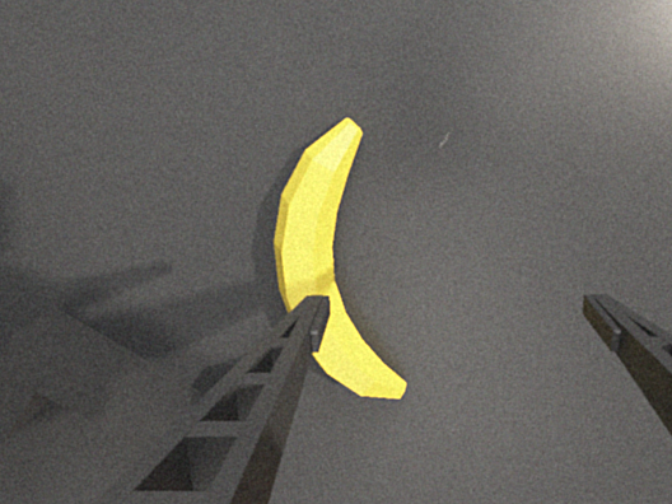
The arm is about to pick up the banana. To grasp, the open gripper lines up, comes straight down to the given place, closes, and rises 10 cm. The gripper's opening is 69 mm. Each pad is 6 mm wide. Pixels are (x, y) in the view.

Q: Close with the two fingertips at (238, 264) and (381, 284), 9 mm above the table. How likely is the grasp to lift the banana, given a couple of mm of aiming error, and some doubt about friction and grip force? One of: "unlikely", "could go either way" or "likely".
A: could go either way
